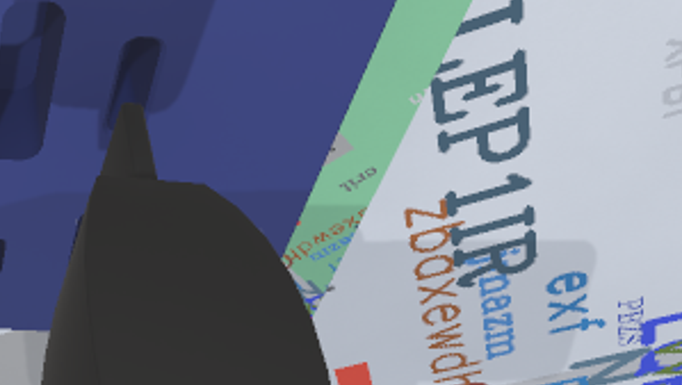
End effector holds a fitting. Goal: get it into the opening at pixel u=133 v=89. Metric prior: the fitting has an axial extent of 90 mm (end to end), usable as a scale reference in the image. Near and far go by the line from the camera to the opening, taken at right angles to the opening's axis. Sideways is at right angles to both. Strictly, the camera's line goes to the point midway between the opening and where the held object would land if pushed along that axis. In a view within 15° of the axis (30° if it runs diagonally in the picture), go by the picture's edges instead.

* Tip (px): [120, 140]
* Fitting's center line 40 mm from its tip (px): [152, 326]
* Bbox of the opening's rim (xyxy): [105, 40, 164, 135]
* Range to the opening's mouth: 17.6 cm
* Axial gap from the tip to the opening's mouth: 0.4 cm
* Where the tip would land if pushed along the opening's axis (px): [117, 124]
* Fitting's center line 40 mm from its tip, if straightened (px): [153, 327]

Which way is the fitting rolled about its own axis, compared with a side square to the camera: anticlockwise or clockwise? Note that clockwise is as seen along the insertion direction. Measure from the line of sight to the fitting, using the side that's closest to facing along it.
Clockwise

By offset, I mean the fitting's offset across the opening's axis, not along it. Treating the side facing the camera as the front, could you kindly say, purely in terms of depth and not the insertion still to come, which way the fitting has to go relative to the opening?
Toward the front

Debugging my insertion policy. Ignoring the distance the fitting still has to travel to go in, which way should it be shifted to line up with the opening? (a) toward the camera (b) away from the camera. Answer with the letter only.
a

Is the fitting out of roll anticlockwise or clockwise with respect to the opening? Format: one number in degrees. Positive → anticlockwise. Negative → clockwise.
-3

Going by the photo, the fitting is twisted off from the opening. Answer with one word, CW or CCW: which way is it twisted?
CW
